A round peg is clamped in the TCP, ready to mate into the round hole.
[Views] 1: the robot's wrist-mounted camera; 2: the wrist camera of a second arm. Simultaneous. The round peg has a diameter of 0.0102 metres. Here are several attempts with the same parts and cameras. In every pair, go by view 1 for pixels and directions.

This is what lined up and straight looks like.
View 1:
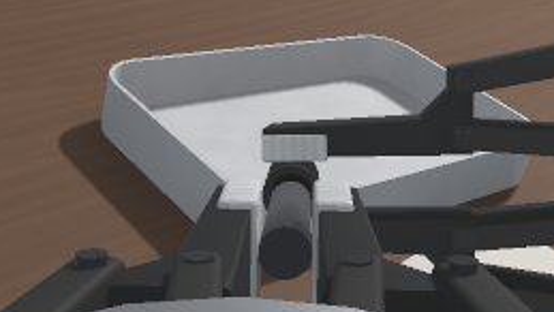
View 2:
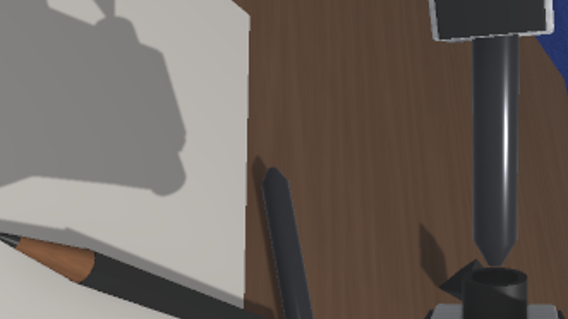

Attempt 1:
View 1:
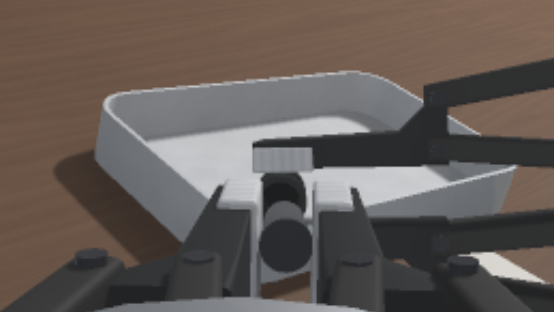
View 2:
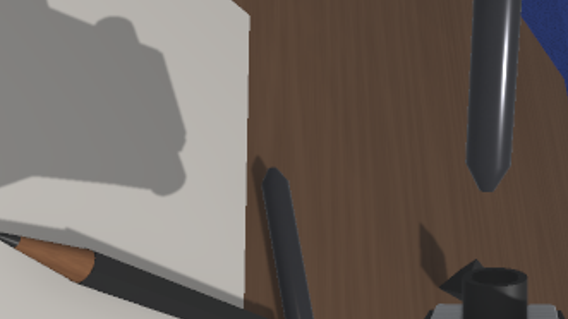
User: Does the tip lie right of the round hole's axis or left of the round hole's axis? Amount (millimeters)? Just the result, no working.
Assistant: Right, 1.4 mm

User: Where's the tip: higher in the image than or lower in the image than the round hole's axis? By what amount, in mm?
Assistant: Lower, 1.9 mm

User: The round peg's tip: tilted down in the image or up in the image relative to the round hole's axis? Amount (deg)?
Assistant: Down, 3°
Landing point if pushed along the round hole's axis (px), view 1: [284, 209]
